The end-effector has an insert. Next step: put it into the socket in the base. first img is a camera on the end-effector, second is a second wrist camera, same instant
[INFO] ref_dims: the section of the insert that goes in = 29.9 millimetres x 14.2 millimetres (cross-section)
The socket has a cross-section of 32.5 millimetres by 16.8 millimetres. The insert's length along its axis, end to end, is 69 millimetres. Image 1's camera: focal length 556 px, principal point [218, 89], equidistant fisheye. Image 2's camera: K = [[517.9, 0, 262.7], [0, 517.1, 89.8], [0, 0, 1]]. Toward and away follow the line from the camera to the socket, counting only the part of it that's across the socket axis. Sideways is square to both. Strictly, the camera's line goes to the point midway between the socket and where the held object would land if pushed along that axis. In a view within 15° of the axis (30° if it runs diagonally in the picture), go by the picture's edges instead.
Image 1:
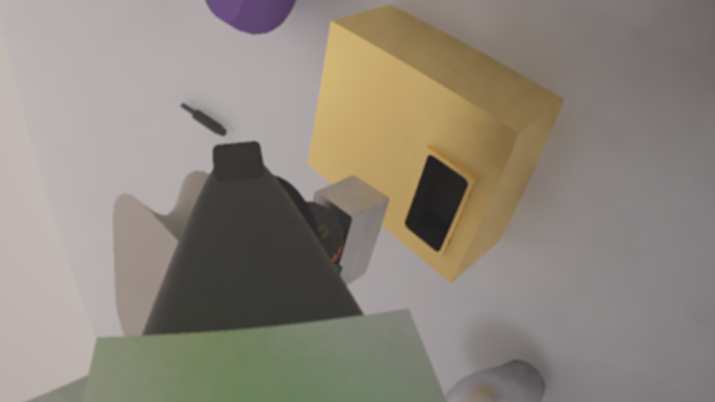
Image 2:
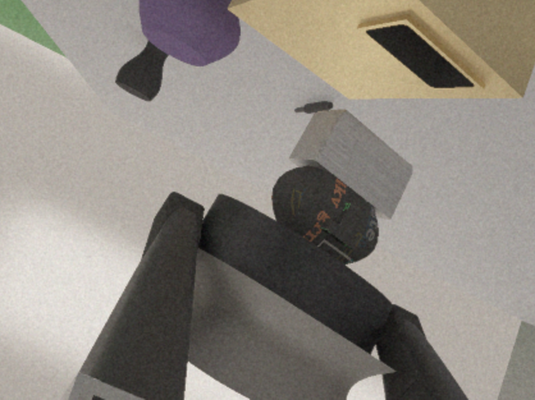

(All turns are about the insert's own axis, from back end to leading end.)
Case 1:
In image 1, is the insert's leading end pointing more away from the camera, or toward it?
Away
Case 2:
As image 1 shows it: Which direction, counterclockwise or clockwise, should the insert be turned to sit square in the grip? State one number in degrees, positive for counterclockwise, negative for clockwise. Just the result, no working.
+10
